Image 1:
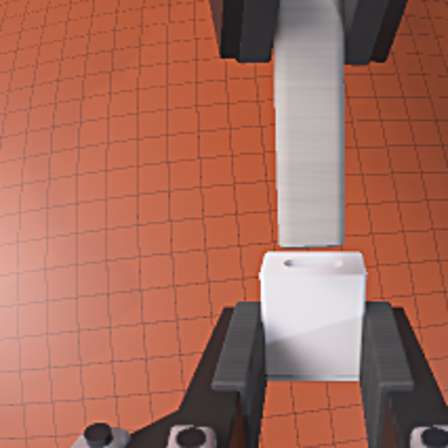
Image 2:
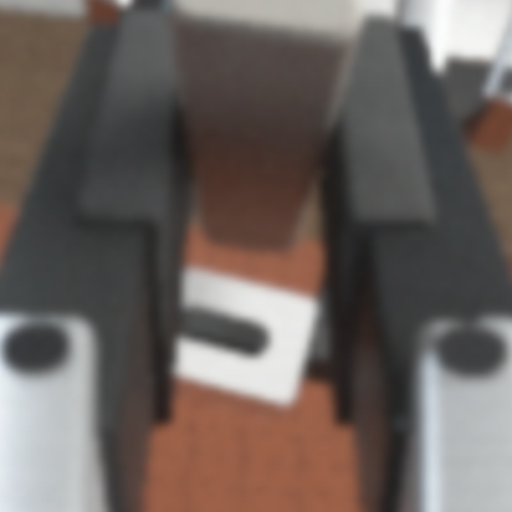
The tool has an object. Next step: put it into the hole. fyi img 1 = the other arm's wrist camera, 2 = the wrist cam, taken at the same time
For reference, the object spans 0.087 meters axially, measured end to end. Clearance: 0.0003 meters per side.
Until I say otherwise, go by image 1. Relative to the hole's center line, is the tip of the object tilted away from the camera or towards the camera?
Towards

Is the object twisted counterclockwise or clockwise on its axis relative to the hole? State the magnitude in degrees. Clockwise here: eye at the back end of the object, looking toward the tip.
Counterclockwise, 8 degrees

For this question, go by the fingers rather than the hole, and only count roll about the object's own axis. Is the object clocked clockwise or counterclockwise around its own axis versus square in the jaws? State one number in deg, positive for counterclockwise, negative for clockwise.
-7

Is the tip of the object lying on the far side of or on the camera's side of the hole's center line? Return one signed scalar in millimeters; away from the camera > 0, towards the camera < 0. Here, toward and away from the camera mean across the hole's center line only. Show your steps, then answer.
Tip at [312, 246], hole at [313, 262]
Gap along the axis ≈ 8.1 mm
Pushed straight in, it lands at [312, 284]
Its miss has a component of 21.2 px towards the camera
Scale that way ≈ 1.73 px/mm
Offset = 21.2 / 1.73 = 12.3 mm
Answer: -12.3

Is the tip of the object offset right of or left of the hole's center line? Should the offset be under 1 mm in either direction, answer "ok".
ok

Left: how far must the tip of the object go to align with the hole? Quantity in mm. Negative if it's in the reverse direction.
-0.3

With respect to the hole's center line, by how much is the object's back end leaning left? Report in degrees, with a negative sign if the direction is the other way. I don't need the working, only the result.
+1
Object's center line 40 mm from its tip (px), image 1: [309, 39]
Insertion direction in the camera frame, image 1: [0.00, 0.90, 0.44]
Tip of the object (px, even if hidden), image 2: [249, 233]
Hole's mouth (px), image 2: [223, 331]
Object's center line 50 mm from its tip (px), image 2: [255, 140]
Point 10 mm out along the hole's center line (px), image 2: [222, 318]
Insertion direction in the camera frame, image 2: [-0.02, 0.42, 0.90]
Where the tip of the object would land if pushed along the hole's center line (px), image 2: [248, 248]

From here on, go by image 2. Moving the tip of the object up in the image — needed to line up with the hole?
No
